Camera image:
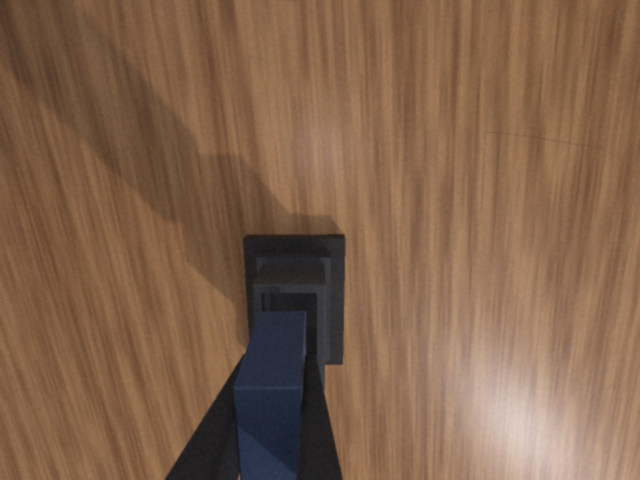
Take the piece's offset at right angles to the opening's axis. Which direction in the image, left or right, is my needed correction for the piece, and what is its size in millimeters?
Right, 1.0 mm
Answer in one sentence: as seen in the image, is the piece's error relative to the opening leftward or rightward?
Its error is leftward.
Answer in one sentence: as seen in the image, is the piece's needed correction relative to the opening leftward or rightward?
Its needed correction is rightward.
